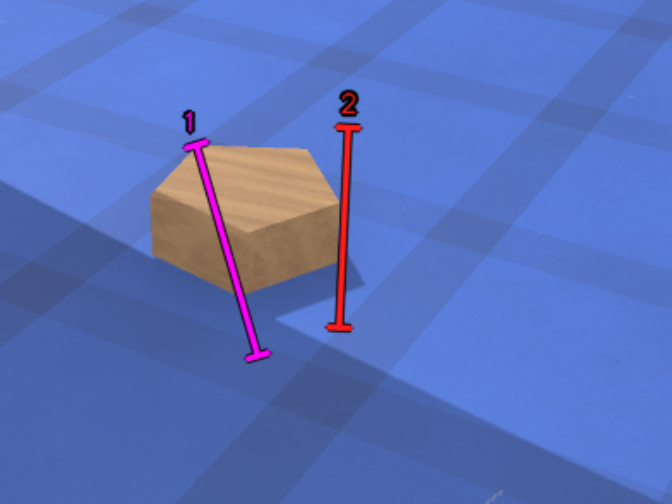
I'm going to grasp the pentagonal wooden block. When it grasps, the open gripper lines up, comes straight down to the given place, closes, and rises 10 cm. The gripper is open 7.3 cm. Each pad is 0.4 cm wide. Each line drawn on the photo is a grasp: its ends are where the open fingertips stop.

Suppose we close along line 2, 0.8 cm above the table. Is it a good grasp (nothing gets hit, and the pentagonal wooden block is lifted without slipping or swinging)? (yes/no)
no
